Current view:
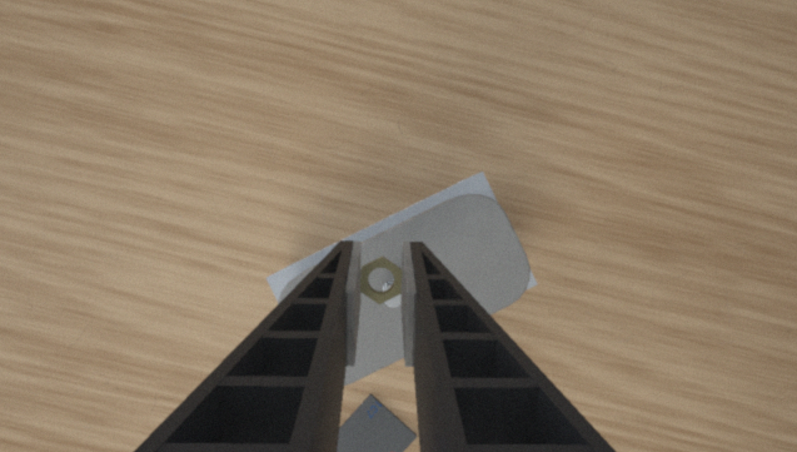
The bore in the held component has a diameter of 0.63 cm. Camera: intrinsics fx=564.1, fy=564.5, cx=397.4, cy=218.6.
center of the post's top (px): (393, 296)
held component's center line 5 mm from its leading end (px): (381, 280)
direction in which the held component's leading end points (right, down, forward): [-0.03, -0.01, 1.00]
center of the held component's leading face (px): (381, 278)
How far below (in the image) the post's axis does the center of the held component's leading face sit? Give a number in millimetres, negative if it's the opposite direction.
-5
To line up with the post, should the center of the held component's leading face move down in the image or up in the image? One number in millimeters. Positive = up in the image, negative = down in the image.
-5
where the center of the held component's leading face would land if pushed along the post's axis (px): (381, 275)
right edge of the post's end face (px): (405, 296)
